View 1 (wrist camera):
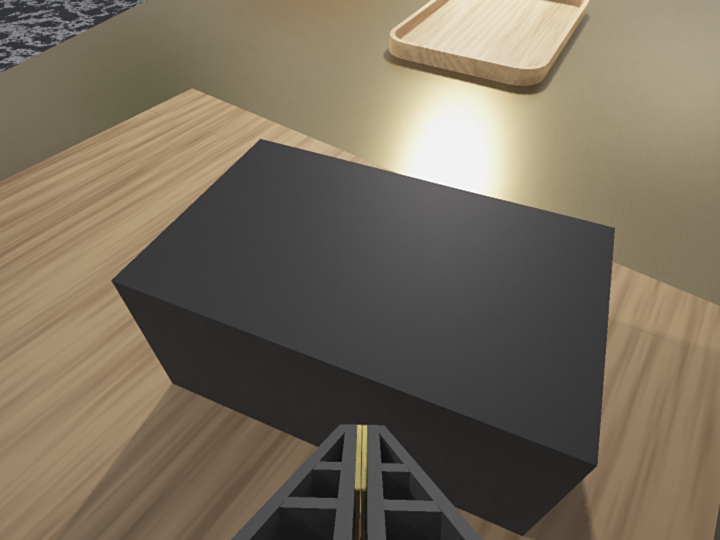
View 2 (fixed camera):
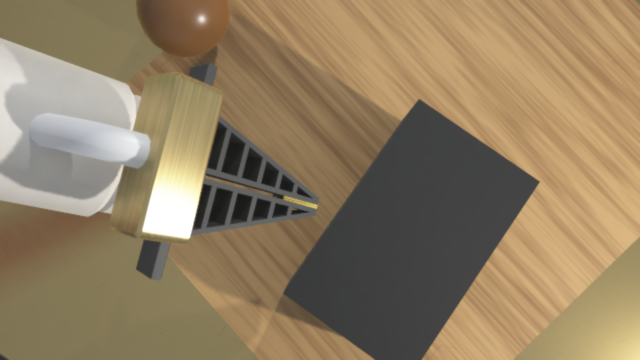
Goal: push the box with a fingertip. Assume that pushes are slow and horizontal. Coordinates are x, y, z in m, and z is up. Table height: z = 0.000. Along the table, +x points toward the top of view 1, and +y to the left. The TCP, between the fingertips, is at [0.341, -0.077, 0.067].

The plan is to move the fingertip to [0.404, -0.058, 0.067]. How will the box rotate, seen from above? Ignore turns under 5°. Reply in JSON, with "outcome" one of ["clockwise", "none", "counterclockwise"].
{"outcome": "clockwise"}
